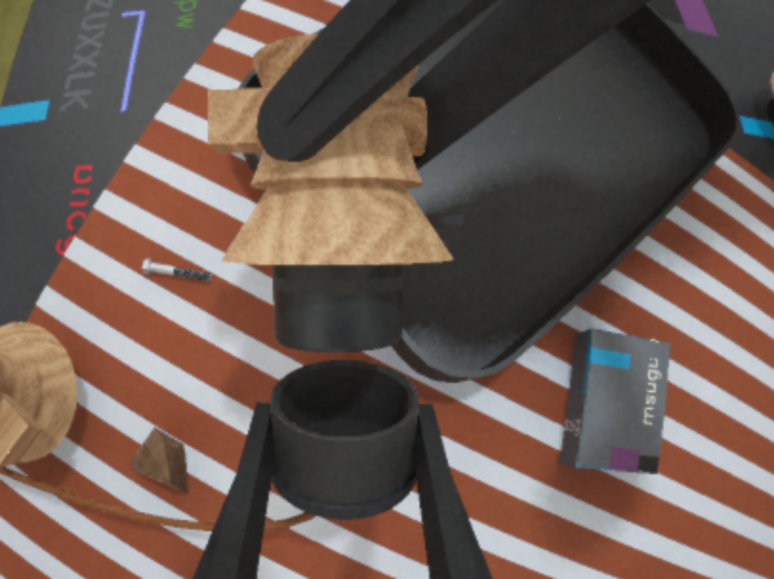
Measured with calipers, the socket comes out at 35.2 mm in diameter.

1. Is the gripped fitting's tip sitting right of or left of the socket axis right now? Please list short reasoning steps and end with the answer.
Leading end at [337, 339], socket at [344, 394]
Gap along the axis ≈ 17.7 mm
Pushed straight in, it lands at [337, 398]
Its miss has a component of 7.1 px left
Scale that way ≈ 3.74 px/mm
Offset = 7.1 / 3.74 = 1.9 mm
Final answer: left
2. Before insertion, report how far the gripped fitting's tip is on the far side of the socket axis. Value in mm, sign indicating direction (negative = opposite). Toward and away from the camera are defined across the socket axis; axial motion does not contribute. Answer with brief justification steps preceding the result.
Leading end at [337, 339], socket at [344, 394]
Gap along the axis ≈ 17.7 mm
Pushed straight in, it lands at [337, 398]
Its miss has a component of 3.8 px closer to the camera
Scale that way ≈ 2.02 px/mm
Offset = 3.8 / 2.02 = 1.9 mm
Final answer: -1.9
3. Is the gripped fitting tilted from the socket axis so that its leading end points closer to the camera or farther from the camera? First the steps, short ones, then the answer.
If it were straight, the gripped fitting would be seen about 63° from end-on
It's seen about 79° from end-on
Its rear end leans 79 - 63 = 16° farther from the camera, so its leading end points closer to the camera
Final answer: closer
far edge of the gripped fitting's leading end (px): [338, 329]
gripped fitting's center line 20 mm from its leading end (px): [337, 259]
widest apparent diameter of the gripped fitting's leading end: 121 px
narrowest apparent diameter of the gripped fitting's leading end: 23 px
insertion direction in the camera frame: [-0.02, 0.93, 0.37]
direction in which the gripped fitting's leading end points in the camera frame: [0.01, 1.00, 0.10]
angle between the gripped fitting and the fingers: 57°
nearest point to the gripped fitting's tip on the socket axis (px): [345, 336]
